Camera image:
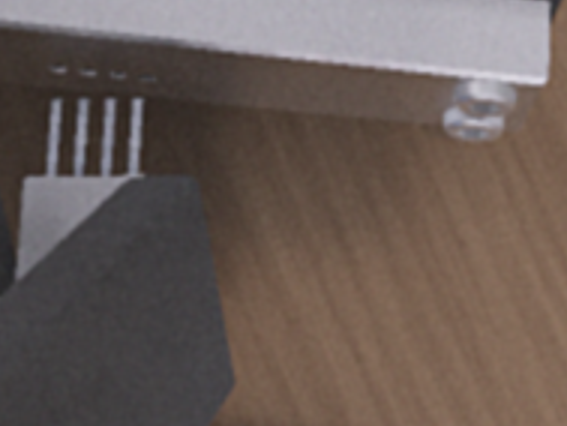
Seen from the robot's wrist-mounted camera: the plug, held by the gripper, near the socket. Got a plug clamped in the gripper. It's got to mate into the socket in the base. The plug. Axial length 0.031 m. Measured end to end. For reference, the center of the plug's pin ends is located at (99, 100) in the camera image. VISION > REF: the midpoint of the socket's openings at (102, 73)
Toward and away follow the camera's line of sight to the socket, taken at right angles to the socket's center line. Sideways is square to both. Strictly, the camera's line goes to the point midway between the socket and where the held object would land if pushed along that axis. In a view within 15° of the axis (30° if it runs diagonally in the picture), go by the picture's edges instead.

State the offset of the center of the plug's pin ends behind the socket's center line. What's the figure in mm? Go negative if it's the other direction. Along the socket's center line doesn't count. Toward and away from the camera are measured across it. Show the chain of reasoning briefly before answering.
Tip at (99, 100), socket at (102, 73)
Gap along the axis ≈ 2.7 mm
Pushed straight in, it lands at (102, 73)
Its miss has a component of 0.1 px away from the viewer
Scale that way ≈ 3.71 px/mm
Offset = 0.1 / 3.71 = 0.0 mm
Answer: 0.0

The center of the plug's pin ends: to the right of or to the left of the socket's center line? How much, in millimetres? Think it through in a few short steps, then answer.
Tip at (99, 100), socket at (102, 73)
Gap along the axis ≈ 2.7 mm
Pushed straight in, it lands at (102, 73)
Its miss has a component of 0.2 px to the left
Scale that way ≈ 11.66 px/mm
Offset = 0.2 / 11.66 = 0.0 mm
Answer: 0.0 mm

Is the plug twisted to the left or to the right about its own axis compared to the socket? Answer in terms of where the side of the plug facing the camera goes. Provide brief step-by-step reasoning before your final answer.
Across its tip, its midline runs from (54, 100) to (143, 99)
Matched to the socket, that would run from (50, 96) to (147, 103)
So it's rolled about 19° to the left
Answer: Left

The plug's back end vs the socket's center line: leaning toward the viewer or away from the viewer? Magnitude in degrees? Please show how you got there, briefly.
Tip at (99, 100)
10 mm back along its center line: (91, 204)
If it were straight, that would be at (87, 202)
The difference has a component of 2.7 px away from the viewer
At about 2.95 px/mm, that's 2.7 / 2.95 = 0.9 mm
Its back end leans asin(0.9 / 10) = 5° that way, so its tip points toward the viewer
Answer: Away, 5°
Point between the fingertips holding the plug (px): (90, 282)
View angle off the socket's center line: 70°
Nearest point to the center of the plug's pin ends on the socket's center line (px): (99, 100)
